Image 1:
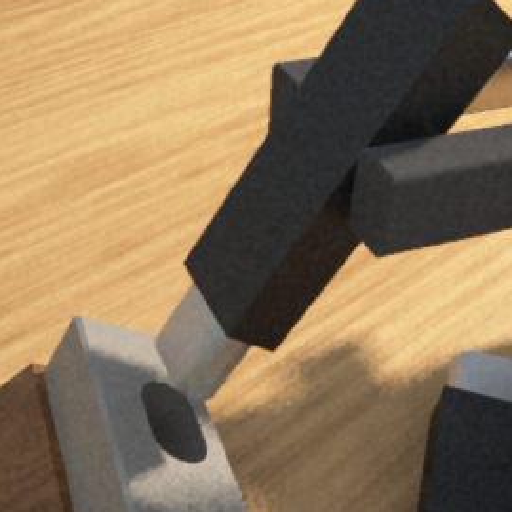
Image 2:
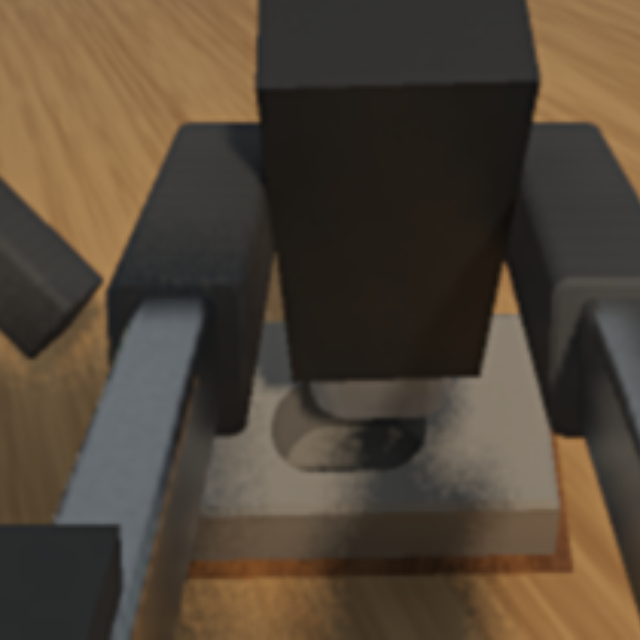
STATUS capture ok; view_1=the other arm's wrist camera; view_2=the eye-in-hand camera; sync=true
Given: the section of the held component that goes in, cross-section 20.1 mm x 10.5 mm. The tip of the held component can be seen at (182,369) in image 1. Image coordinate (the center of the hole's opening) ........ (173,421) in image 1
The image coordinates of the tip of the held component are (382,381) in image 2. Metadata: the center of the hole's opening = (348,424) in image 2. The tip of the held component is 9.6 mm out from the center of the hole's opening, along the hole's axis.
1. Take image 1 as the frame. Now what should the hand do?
Swing the held component's back end 6° closer to the camera, pivoting on its tip. Shift the held component 5 mm right and 3 mm closer to the camera. Then push it straight in.
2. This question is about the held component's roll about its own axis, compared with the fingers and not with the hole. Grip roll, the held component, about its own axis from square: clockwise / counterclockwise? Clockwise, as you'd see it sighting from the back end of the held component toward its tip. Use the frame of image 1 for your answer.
Counterclockwise
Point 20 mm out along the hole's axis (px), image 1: (223,353)
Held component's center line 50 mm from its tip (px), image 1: (334,158)
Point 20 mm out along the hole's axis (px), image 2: (335,360)
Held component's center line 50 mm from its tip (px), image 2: (388,203)
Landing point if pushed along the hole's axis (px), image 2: (386,410)
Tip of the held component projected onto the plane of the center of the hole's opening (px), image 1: (160,400)
